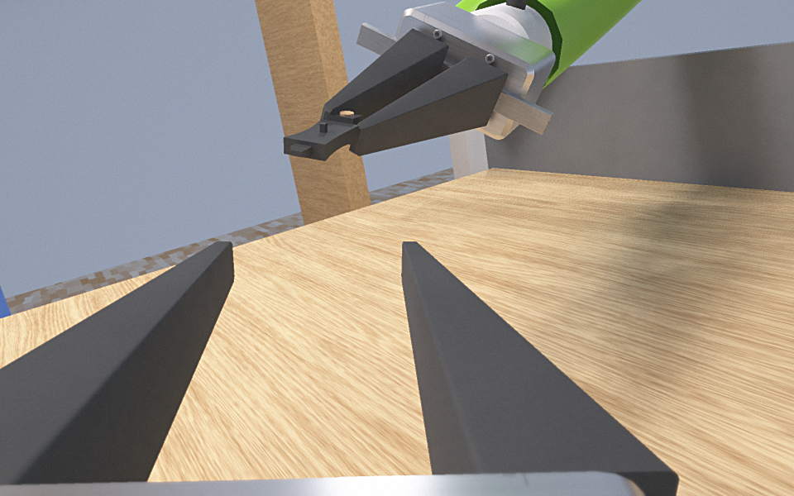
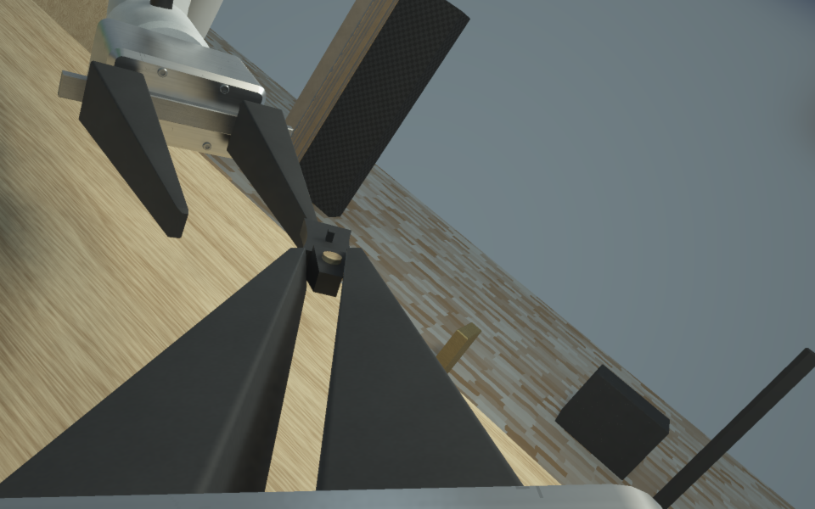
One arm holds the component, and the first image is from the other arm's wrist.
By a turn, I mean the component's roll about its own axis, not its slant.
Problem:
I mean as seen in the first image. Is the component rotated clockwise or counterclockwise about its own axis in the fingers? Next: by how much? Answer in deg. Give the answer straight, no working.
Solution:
Counterclockwise, 17 deg
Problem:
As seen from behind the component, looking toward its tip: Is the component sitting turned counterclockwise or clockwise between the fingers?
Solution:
Clockwise
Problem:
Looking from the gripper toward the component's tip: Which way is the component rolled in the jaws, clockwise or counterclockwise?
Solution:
Clockwise
